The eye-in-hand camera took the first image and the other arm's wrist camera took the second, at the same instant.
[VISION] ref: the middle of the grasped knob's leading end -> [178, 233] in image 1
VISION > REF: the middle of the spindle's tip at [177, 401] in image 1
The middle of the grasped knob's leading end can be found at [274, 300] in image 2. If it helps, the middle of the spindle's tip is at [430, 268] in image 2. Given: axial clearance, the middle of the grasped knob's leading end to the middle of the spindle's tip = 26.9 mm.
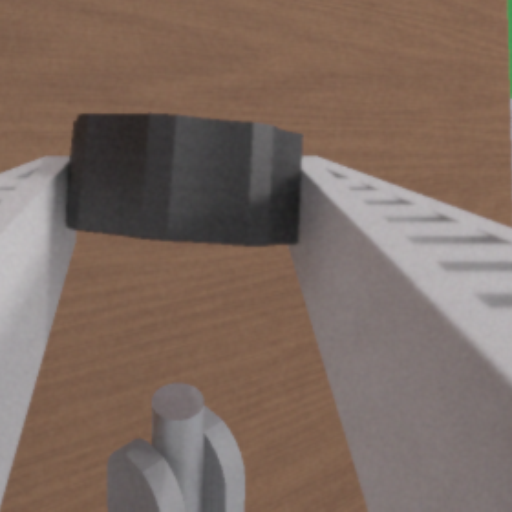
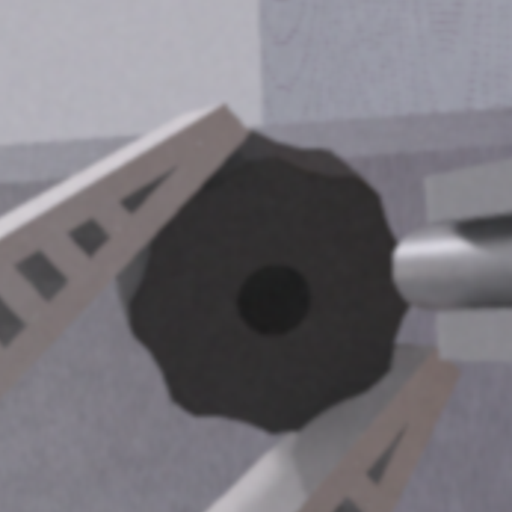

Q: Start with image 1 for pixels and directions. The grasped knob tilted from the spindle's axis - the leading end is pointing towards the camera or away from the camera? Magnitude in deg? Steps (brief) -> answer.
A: If it were straight, the grasped knob would be seen about 64° from end-on
It's seen about 87° from end-on
Its rear end leans 87 - 64 = 23° away from the camera, so its leading end points towards the camera
Answer: Towards, 23°
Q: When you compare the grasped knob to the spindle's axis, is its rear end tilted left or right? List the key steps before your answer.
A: Leading end at [178, 233]
10 mm back along its center line: [184, 154]
If it were straight, that would be at [178, 158]
The difference has a component of 6.1 px right
At about 7.91 px/mm, that's 6.1 / 7.91 = 0.8 mm
Its rear end leans asin(0.8 / 10) = 5° that way, so its leading end points left
Answer: Right
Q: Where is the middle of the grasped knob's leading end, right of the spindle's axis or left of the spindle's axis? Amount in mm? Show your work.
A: Leading end at [178, 233], spindle at [177, 401]
Gap along the axis ≈ 26.9 mm
Pushed straight on, it lands at [178, 416]
Its miss has a component of 0.7 px right
Scale that way ≈ 7.25 px/mm
Offset = 0.7 / 7.25 = 0.1 mm
Answer: Right, 0.1 mm
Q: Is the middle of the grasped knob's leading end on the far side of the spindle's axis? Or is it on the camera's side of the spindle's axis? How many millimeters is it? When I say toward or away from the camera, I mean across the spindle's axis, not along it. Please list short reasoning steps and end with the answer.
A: Image 1: leading end at [178, 233], spindle at [177, 401]
Image 2: leading end at [274, 300], spindle at [430, 268]
Let g be the gap along the axis, d the offset away from image 1's camera, and s the offset to the right in image 1
s ≈ 0.1 mm
In image 1 it looks 18.9 mm out along the axis: 0.77 g + 0.63 d = 18.9
In image 2 it looks 15.7 mm out along the axis: 0.51 g - 0.67 d + 0.55 s = 15.7
Solving: g = 26.9 mm, d = -2.9 mm
Answer: Camera's side, 2.9 mm
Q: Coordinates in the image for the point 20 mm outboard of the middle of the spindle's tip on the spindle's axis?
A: [177, 271]
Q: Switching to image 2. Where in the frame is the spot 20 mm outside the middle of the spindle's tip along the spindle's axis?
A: [325, 277]
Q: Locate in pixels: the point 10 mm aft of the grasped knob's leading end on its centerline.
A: [256, 272]
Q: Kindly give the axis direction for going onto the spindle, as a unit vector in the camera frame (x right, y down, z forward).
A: [0.28, 0.00, -0.96]
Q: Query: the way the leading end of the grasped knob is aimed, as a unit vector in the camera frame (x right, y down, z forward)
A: [0.05, 0.32, -0.95]
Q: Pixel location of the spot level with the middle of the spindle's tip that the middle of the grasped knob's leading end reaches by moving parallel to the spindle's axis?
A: [407, 292]
